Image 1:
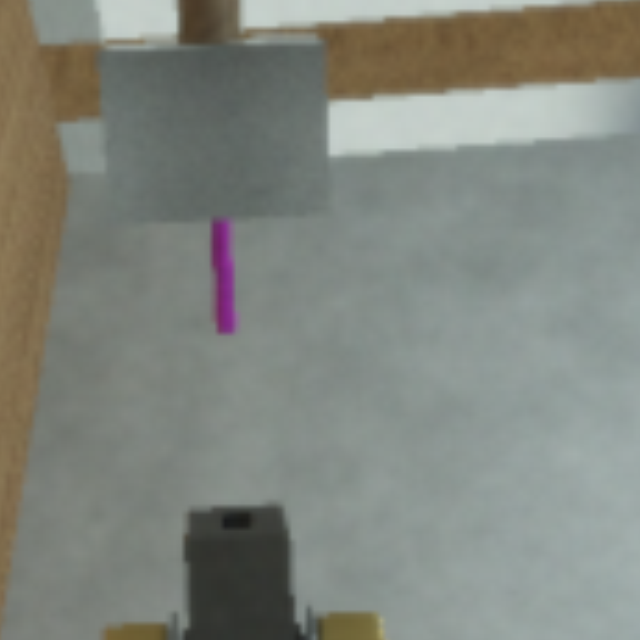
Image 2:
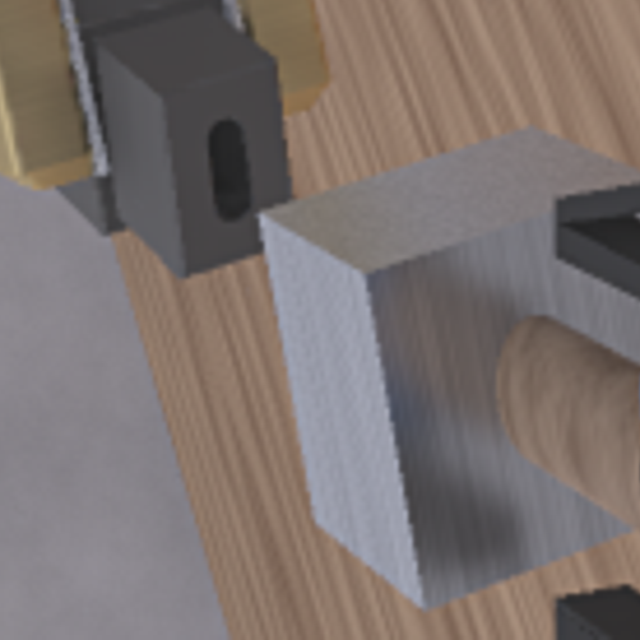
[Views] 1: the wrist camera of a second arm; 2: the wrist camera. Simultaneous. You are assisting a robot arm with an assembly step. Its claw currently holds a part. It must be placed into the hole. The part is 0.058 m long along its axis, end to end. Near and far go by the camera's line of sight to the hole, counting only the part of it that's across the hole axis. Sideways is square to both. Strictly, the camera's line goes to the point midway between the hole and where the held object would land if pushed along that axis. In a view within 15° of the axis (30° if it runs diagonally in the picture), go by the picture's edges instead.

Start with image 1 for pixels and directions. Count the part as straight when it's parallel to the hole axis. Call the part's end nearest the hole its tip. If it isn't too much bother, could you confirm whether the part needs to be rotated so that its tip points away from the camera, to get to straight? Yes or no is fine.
No
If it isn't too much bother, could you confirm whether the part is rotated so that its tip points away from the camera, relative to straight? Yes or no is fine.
Yes
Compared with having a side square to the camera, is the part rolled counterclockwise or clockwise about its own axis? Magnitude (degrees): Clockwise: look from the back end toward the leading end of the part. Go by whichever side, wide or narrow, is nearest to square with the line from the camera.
Hard to tell from this view: somewhere between 16° clockwise and 20° counterclockwise. A closer look or another angle would help.
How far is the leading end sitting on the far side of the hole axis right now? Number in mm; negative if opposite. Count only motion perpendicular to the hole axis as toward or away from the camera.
0
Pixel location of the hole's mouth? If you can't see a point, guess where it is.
(236, 520)
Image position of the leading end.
(225, 326)
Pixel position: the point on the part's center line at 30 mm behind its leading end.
(210, 37)
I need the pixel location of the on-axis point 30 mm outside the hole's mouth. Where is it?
(221, 236)
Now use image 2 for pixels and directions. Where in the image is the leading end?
(345, 273)
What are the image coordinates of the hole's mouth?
(230, 170)
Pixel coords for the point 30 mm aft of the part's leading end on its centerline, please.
(547, 392)
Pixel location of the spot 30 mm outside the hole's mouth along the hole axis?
(404, 323)
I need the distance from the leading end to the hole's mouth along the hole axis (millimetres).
21 mm
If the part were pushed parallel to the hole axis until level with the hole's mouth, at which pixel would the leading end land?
(231, 173)
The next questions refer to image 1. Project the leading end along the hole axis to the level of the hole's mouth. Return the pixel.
(235, 520)
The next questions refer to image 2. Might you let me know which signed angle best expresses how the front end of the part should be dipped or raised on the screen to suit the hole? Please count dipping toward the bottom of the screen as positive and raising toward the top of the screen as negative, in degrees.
-5°
